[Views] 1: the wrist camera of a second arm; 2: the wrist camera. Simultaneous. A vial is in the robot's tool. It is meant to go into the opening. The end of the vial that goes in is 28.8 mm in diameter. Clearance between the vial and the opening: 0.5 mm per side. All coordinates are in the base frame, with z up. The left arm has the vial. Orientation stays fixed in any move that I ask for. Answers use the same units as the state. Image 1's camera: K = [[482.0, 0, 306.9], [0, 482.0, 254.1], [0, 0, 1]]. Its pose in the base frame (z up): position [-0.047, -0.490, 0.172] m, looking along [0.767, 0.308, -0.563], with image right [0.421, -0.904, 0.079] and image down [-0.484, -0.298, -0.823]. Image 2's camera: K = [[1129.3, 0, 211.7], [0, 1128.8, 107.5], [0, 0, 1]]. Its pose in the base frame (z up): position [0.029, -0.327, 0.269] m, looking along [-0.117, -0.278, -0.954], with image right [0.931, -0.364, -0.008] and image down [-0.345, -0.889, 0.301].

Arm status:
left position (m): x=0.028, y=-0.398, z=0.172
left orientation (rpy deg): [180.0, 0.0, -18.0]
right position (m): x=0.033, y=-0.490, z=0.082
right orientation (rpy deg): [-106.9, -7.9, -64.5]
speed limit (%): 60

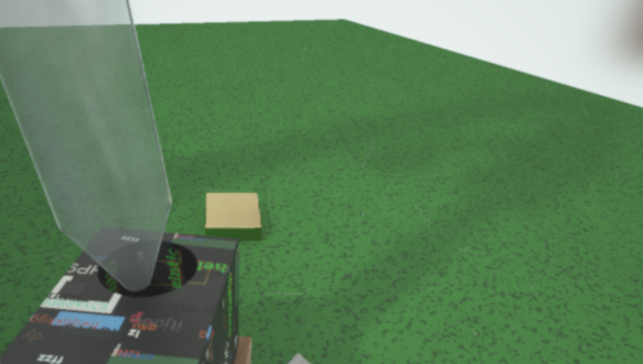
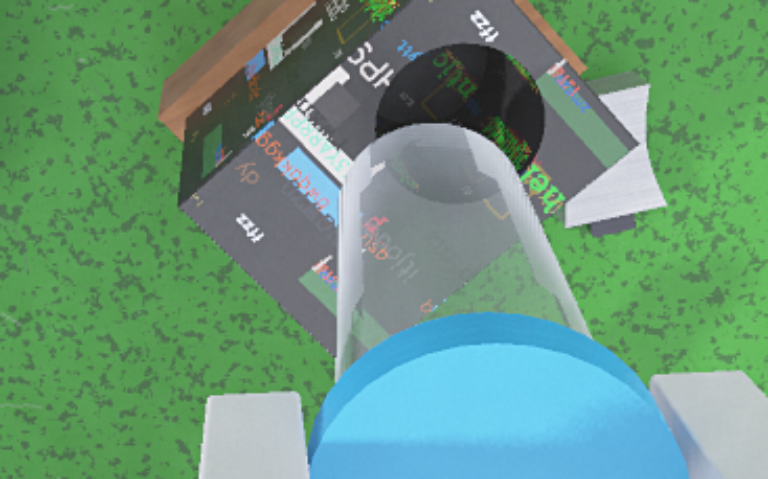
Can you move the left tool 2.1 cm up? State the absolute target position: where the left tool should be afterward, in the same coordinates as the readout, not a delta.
x=0.028, y=-0.398, z=0.193
